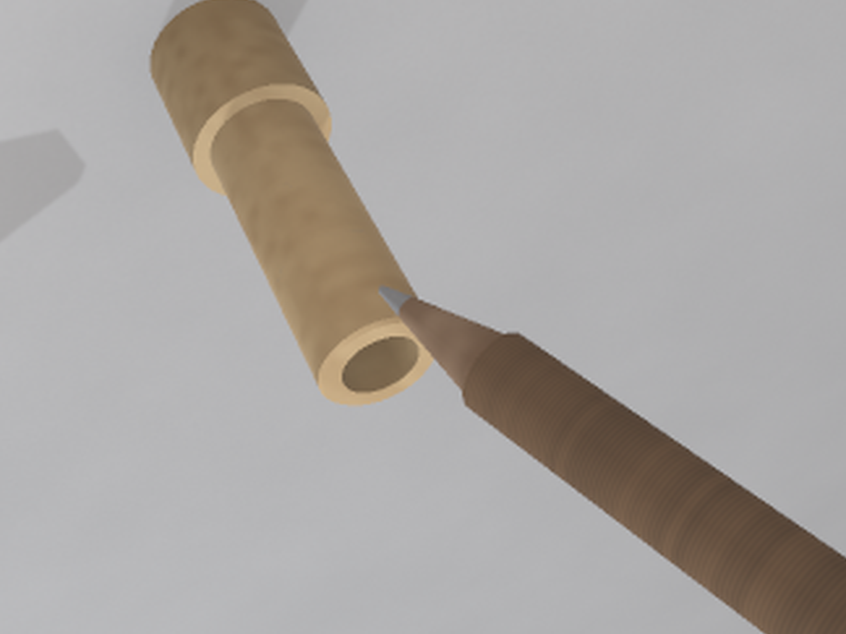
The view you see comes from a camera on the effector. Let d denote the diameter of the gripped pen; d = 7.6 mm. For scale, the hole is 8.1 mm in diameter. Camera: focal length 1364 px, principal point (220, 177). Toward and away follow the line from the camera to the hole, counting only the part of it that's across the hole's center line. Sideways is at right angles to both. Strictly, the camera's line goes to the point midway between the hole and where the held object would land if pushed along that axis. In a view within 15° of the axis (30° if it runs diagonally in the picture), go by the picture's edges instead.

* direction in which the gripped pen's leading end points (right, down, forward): [-0.60, -0.44, 0.67]

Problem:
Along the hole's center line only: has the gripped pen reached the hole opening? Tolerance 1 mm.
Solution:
yes

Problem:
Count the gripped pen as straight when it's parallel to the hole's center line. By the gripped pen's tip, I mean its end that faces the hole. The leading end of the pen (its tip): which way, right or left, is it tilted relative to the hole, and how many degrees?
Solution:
Left, 20.6°

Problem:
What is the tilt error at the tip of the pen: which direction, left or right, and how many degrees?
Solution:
Left, 20.6°
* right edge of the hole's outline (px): (417, 345)

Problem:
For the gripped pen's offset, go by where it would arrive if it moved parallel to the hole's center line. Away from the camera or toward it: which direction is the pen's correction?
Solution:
Away from the camera.

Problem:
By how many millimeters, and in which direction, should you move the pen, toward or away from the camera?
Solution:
11.3 mm away from the camera
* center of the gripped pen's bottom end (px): (381, 289)

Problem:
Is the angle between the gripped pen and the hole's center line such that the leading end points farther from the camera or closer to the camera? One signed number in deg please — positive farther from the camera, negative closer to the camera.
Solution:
1.0
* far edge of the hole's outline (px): (391, 384)
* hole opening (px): (380, 365)
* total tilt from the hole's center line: 20.7°
